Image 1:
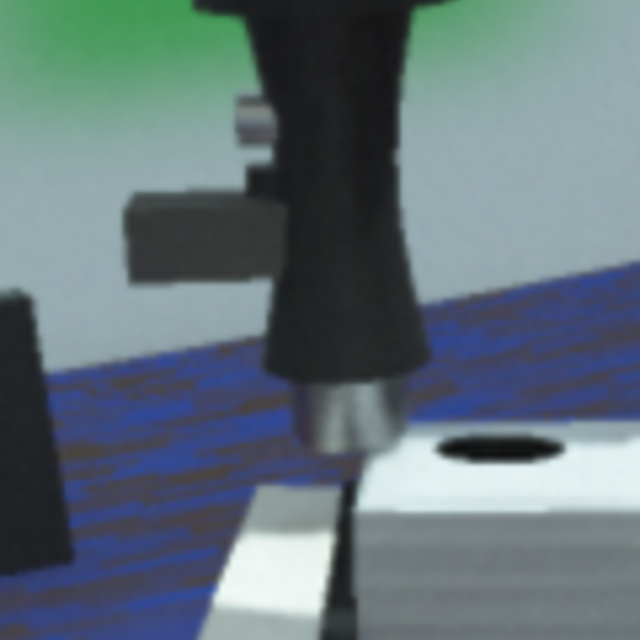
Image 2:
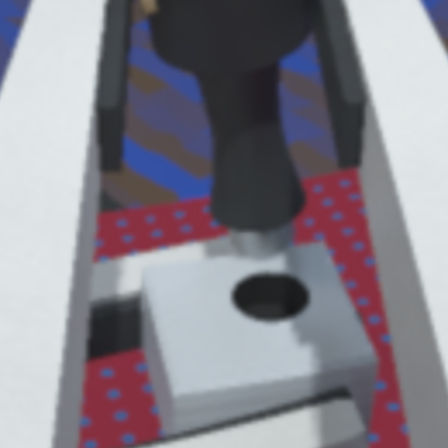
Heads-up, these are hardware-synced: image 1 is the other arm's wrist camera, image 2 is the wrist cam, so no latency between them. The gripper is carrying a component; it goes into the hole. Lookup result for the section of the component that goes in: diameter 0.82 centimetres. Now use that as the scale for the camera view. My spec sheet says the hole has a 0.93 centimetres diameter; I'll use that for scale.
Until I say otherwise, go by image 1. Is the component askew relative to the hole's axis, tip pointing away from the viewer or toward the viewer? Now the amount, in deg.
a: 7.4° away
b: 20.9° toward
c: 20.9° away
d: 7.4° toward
a
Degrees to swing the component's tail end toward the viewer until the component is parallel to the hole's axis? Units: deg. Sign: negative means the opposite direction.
-7.4
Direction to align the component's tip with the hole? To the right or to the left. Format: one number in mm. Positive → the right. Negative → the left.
10
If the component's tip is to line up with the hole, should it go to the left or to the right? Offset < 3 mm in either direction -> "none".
right
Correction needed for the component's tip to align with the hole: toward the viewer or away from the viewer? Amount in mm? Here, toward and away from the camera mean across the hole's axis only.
2 mm toward
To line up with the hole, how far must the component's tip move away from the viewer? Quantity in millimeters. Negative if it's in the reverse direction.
-2
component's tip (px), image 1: (351, 433)
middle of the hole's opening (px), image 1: (500, 448)
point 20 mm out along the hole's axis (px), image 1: (500, 162)
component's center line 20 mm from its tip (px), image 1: (335, 156)
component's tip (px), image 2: (263, 236)
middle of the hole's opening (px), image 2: (270, 296)
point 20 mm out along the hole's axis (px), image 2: (275, 166)
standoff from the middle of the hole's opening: 1 mm
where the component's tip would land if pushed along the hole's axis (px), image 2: (263, 240)
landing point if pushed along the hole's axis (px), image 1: (351, 443)
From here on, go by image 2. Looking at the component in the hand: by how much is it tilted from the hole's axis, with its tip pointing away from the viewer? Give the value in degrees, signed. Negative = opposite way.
-0.2
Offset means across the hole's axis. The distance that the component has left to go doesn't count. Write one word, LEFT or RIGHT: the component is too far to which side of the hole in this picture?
LEFT
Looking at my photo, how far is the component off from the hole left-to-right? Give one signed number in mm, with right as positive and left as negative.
-1 mm
